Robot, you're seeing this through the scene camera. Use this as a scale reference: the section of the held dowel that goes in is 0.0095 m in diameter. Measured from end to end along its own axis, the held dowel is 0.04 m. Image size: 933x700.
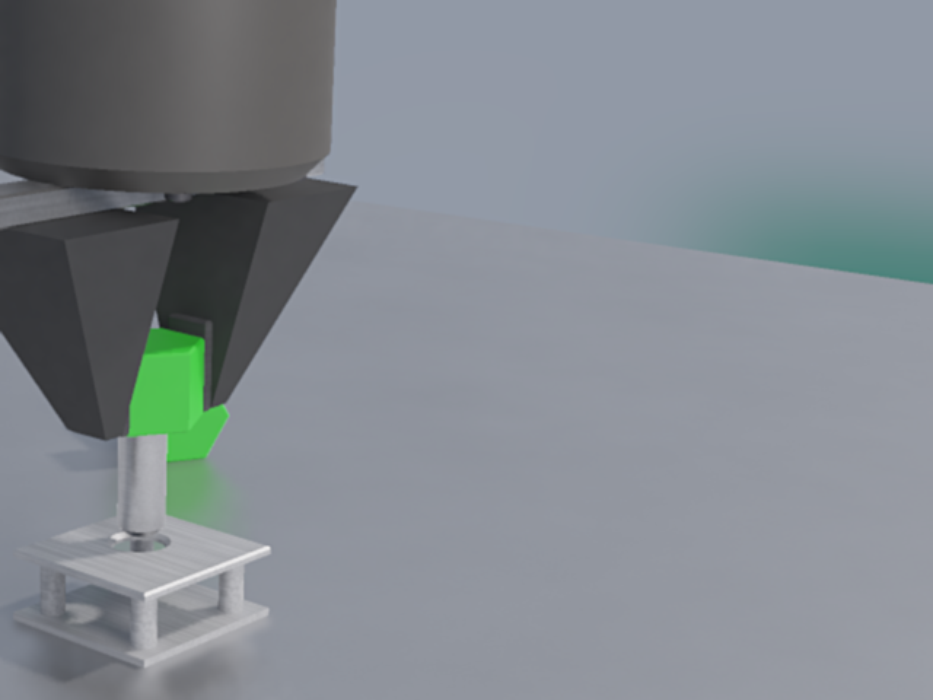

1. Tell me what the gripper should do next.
It's lined up and straight, so guide it straight in.
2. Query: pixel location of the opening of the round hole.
(139, 541)
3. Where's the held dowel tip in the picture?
(141, 532)
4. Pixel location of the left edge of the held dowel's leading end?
(125, 532)
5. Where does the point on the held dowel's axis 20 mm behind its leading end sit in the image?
(142, 437)
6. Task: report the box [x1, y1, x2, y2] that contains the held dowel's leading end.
[126, 527, 156, 537]
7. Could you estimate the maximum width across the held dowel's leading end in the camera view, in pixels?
31
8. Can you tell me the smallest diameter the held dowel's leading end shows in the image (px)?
10
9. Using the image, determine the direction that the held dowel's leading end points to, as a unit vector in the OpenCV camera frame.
[-0.05, 0.97, 0.24]
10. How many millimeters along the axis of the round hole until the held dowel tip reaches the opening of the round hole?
2.0 mm
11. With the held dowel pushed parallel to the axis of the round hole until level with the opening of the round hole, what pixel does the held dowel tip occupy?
(141, 541)
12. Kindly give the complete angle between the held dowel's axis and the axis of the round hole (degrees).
0
